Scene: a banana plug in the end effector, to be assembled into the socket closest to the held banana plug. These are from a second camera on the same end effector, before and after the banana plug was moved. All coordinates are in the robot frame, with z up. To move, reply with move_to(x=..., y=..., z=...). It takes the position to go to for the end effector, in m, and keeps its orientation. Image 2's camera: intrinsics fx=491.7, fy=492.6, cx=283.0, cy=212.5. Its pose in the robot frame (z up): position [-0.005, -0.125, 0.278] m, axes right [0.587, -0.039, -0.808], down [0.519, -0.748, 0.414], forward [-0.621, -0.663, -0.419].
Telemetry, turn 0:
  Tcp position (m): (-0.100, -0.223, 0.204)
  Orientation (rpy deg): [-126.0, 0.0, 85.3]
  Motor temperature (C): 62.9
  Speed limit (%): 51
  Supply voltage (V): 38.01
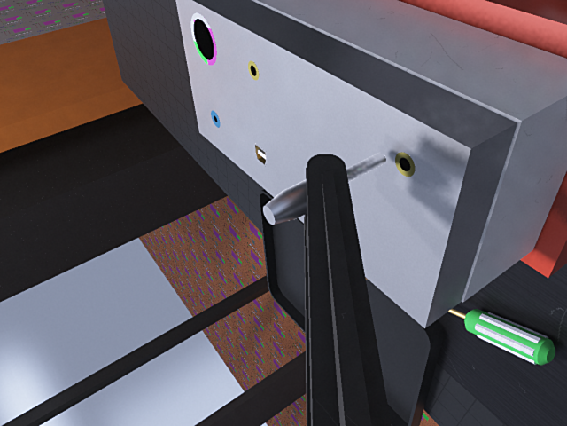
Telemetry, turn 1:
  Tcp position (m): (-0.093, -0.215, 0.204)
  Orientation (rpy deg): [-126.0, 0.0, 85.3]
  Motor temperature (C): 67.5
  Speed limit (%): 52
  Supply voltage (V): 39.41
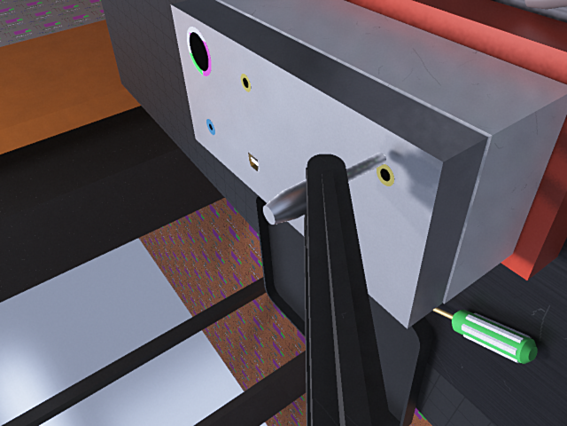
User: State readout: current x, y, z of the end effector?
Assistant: (-0.093, -0.215, 0.204)
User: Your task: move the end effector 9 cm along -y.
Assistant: move_to(x=-0.093, y=-0.305, z=0.204)
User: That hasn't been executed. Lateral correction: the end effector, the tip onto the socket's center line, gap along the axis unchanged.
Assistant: move_to(x=-0.094, y=-0.224, z=0.204)
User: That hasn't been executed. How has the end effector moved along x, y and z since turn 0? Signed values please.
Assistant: (0.007, 0.008, 0.000)
